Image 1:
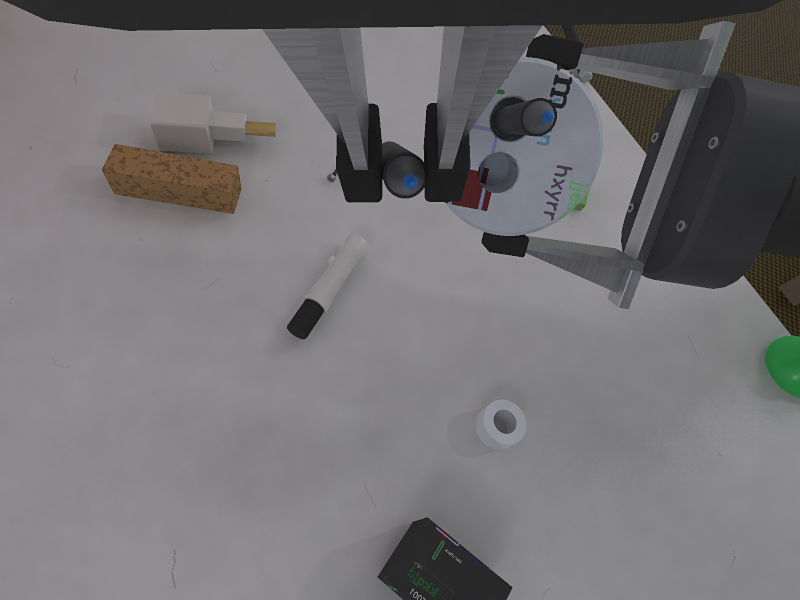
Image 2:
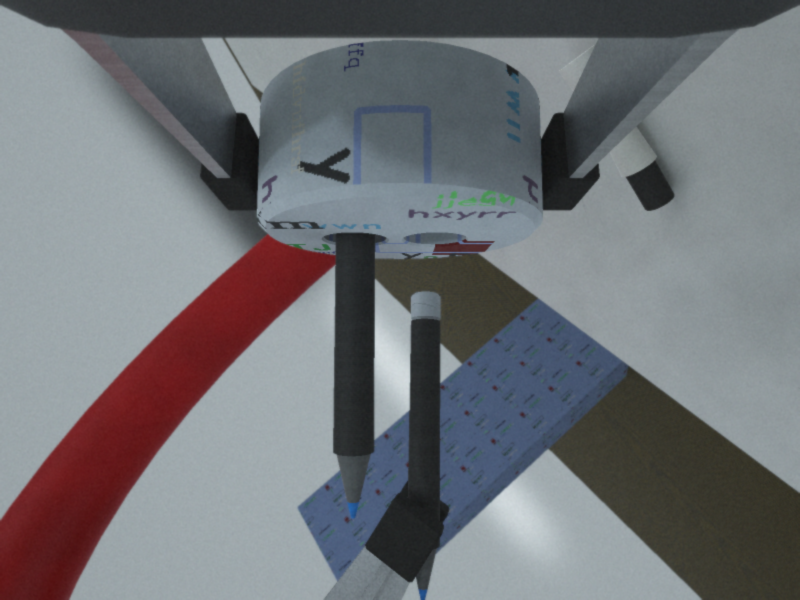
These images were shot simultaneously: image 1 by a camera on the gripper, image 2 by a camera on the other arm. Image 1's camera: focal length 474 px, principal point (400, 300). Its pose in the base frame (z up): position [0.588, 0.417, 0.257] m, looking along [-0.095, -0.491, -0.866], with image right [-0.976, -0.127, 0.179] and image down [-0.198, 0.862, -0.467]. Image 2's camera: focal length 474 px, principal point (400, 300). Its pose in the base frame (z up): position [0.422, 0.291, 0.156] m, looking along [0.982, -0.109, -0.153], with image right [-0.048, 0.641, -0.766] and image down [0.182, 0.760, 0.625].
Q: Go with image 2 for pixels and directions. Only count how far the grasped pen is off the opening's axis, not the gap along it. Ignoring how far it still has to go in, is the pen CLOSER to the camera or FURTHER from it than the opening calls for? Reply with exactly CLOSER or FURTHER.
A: FURTHER

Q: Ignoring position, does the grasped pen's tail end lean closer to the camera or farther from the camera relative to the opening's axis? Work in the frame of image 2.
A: closer

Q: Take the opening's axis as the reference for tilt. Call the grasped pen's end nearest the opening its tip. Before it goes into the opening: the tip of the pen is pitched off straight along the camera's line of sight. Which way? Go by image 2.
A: Away from the lens

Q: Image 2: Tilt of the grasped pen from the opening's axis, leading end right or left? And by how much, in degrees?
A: right, 1°

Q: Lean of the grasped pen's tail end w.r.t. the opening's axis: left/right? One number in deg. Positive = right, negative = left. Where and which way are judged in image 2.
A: -1
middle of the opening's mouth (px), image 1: (498, 173)
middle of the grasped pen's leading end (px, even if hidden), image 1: (388, 154)
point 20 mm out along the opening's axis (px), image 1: (504, 178)
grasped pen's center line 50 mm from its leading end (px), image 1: (396, 164)
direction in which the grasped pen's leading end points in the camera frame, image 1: [-0.07, -0.35, 0.94]
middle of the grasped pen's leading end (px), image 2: (425, 294)
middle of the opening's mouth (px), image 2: (434, 240)
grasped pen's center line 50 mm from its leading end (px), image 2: (424, 441)
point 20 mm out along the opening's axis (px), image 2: (435, 316)
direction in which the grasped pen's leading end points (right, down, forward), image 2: [0.02, -0.97, 0.23]
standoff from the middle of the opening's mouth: 9.8 mm
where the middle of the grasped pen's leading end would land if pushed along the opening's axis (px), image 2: (425, 267)
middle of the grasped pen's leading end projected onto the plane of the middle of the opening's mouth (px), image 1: (390, 153)

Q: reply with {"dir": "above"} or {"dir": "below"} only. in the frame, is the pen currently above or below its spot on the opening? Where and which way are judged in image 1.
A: {"dir": "above"}

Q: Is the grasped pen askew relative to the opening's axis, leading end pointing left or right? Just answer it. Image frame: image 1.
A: left
